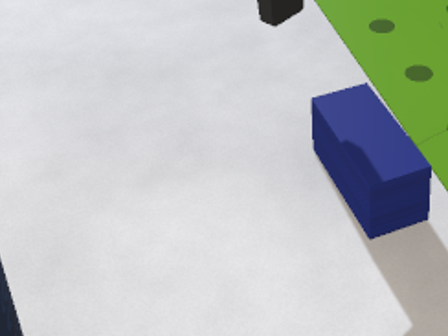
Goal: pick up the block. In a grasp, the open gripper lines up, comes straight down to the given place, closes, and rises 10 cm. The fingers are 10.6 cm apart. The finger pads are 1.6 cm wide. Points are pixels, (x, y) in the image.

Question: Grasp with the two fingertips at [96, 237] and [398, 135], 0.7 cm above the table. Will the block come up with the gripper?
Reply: Yes.
